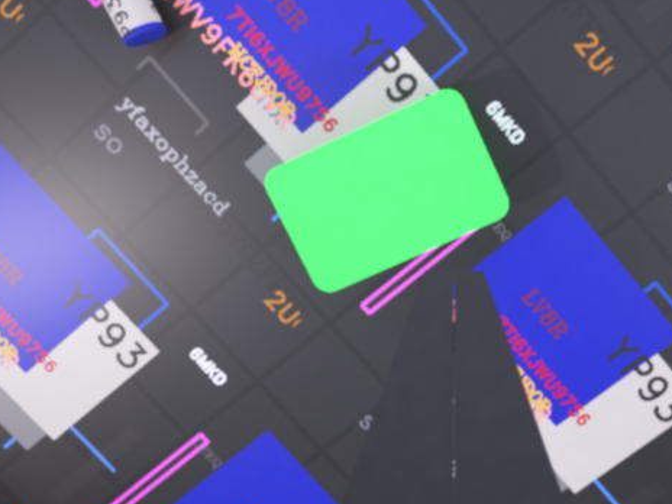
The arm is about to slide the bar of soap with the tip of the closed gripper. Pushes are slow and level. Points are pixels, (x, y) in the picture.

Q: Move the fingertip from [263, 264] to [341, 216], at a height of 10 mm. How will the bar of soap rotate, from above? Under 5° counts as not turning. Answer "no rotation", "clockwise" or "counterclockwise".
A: no rotation
